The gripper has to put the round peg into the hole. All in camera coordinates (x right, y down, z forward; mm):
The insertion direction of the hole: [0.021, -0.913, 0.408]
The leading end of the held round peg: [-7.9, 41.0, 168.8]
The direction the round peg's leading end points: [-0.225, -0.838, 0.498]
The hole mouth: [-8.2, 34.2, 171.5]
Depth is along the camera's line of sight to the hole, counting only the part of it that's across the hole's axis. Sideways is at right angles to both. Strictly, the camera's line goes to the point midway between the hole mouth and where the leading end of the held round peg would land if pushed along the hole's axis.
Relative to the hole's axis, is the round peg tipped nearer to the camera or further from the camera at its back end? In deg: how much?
Nearer, 7 deg

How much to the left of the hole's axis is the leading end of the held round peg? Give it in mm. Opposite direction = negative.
-0.5

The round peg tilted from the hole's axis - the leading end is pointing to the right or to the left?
Left

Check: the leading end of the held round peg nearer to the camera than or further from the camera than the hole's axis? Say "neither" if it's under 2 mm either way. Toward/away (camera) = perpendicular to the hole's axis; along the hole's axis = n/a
neither
